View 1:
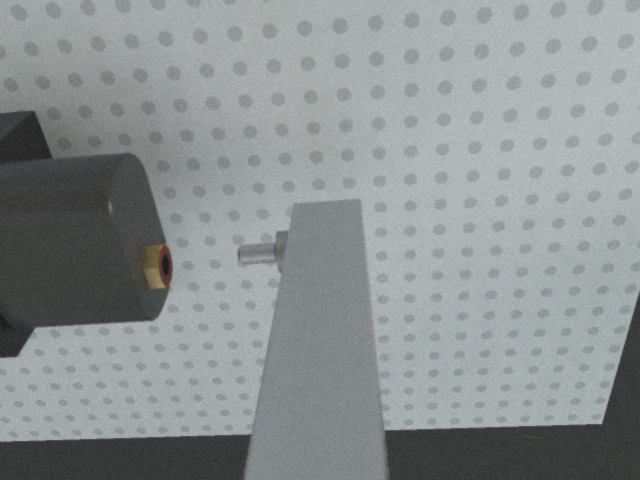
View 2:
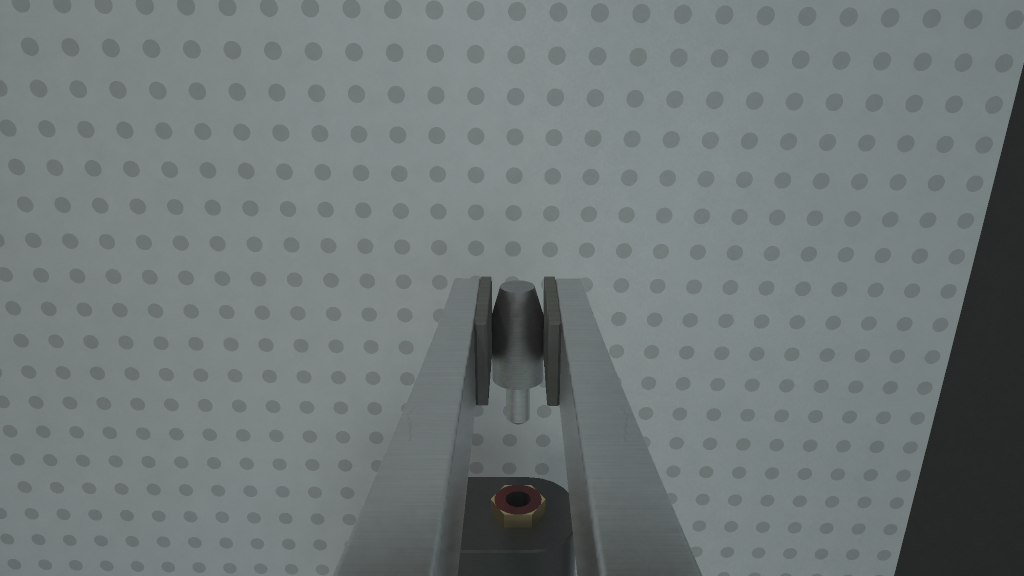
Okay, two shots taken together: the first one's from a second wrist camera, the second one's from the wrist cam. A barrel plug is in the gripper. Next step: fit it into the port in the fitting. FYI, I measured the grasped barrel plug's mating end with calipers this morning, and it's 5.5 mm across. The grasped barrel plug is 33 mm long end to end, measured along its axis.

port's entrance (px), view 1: x=165, y=265
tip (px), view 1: x=239, y=255
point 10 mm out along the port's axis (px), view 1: x=201, y=263
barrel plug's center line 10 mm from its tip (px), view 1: x=275, y=252
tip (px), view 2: x=518, y=420
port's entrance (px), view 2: x=518, y=499
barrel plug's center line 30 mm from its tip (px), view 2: x=517, y=299
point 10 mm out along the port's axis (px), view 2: x=518, y=463
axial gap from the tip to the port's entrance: 19.9 mm
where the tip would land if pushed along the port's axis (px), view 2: x=518, y=491
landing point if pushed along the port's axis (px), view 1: x=168, y=259

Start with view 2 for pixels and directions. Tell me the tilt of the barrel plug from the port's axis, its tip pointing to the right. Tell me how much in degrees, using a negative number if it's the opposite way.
0

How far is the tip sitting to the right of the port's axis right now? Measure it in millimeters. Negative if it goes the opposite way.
0.0

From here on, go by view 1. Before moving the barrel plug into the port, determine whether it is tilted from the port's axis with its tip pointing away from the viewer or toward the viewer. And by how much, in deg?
0 degrees
